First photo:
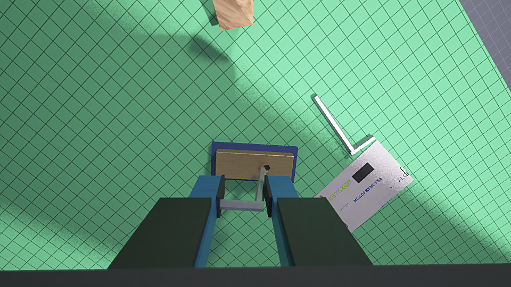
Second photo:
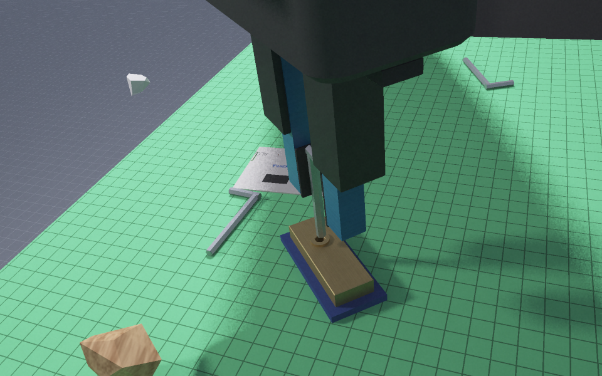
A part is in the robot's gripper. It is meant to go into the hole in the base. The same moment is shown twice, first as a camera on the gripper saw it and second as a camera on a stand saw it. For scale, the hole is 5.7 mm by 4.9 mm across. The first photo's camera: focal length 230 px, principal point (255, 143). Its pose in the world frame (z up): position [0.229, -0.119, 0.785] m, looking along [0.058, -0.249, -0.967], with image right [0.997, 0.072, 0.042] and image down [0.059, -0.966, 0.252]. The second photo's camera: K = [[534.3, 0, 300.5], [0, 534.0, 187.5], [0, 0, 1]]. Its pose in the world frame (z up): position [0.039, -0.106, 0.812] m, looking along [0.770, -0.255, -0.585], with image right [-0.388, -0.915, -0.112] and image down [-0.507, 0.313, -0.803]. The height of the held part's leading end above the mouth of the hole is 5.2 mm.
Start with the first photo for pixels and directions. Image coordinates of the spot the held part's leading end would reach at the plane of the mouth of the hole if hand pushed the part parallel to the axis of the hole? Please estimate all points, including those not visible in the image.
(262, 167)
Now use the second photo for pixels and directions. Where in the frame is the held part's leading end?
(321, 235)
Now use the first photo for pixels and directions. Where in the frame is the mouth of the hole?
(266, 168)
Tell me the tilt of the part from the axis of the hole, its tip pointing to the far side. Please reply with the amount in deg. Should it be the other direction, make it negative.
4
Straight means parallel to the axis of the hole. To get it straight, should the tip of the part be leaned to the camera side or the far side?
Lean it 4° to the camera side.
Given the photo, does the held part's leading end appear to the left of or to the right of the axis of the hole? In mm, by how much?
3.3 mm left
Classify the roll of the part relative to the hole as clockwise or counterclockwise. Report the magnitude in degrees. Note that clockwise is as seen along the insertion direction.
Hard to tell from this view: probably between 15° clockwise and 16° counterclockwise. I'd look again from closer, or from another side.
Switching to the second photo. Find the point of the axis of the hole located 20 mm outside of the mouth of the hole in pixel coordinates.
(316, 210)
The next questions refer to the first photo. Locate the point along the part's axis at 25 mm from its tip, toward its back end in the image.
(261, 182)
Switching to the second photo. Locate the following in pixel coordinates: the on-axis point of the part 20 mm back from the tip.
(318, 209)
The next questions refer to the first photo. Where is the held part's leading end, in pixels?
(262, 170)
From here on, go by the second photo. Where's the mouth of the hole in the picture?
(319, 238)
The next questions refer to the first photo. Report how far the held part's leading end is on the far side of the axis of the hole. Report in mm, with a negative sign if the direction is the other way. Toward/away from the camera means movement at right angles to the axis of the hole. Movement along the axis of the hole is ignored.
-1.1
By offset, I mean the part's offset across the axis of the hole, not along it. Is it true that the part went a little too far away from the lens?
No
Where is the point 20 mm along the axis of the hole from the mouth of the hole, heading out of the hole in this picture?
(269, 178)
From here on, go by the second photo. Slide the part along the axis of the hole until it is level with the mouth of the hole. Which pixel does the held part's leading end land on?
(322, 242)
